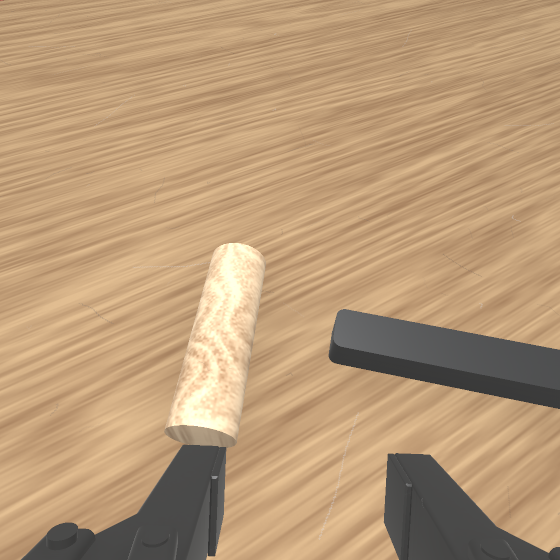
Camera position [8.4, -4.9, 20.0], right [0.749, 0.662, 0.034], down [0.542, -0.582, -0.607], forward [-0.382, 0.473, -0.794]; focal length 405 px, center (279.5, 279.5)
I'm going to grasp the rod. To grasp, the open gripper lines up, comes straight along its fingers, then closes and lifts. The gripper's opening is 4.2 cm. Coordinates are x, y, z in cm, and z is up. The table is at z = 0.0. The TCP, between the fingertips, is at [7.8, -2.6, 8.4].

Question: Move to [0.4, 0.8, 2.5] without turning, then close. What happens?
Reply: It's held firmly, and lifts cleanly.

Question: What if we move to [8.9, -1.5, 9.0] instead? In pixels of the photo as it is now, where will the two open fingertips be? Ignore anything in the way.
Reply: [287, 475] and [453, 481]
